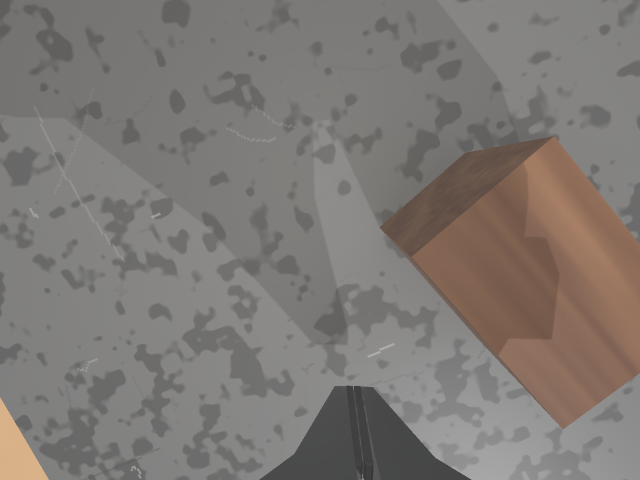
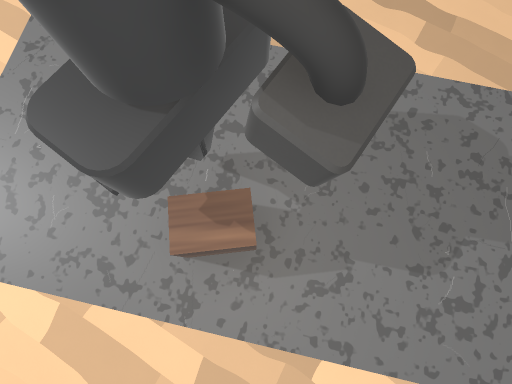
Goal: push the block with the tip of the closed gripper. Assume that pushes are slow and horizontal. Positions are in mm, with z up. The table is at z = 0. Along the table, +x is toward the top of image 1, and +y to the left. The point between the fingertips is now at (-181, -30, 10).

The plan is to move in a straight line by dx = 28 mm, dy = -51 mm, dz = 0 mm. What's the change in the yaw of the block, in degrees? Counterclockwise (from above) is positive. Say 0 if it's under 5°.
47
